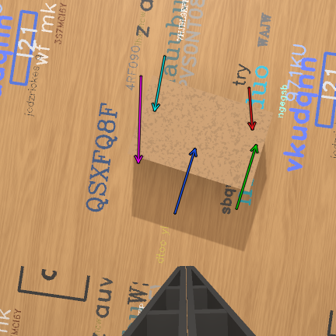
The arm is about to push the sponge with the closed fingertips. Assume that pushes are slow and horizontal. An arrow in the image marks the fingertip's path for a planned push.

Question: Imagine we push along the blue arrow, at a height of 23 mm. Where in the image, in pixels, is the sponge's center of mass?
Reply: [199, 134]

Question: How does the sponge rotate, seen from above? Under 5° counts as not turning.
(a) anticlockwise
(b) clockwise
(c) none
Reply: c
